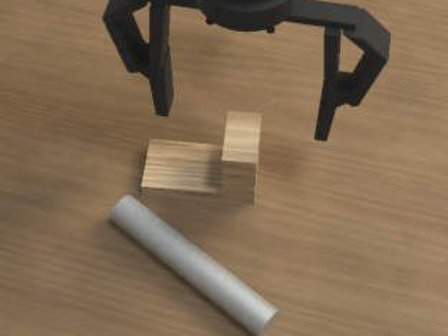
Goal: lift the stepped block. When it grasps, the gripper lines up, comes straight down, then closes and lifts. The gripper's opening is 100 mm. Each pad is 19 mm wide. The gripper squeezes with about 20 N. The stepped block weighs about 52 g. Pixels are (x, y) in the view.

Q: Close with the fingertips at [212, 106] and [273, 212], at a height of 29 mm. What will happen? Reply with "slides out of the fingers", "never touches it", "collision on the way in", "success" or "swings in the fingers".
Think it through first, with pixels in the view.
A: Way in: clear.
The fingers overlap it by 28 mm from their tips.
Width at the pads: 47 mm
Once gripped, the pads press on it head-on.
Weight: about 52 g
Center of mass: [221, 162], 14 mm horizontally from the middle of where it's gripped
The pads can hold that.
Answer: success
